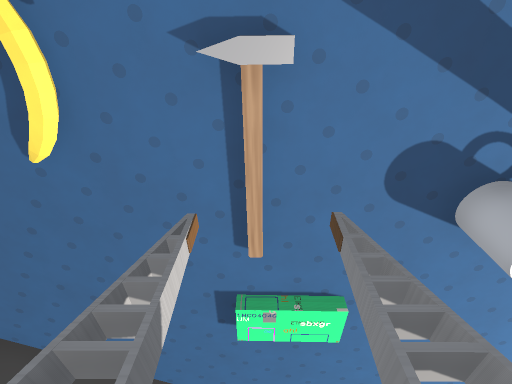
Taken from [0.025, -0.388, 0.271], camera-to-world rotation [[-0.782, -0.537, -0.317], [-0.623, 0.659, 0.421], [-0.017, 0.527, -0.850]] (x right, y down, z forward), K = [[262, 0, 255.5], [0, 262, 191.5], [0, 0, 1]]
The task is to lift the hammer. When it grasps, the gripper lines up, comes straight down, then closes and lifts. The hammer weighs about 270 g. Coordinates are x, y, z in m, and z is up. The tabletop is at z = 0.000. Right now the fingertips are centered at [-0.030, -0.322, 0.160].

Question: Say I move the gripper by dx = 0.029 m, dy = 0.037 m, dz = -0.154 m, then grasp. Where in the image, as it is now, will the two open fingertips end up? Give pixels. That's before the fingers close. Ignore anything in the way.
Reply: [185, 137] and [252, 136]

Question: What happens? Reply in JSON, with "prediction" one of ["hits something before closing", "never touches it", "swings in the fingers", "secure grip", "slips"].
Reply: {"prediction": "hits something before closing"}

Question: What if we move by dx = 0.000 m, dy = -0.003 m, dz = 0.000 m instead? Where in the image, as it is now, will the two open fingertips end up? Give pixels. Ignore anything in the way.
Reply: [200, 217] and [334, 215]

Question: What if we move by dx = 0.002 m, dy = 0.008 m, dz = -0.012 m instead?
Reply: [191, 213] and [313, 212]

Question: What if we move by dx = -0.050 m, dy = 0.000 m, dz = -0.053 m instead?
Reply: [267, 210] and [360, 209]

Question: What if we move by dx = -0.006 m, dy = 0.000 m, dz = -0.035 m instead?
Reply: [217, 192] and [325, 190]

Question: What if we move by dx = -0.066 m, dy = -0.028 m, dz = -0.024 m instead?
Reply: [315, 221] and [426, 220]

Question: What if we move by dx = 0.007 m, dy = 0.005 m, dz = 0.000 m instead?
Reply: [182, 219] and [314, 218]

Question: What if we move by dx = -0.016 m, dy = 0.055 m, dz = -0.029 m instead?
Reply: [184, 252] and [279, 251]

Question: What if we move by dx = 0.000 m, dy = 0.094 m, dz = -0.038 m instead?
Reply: [145, 262] and [232, 262]
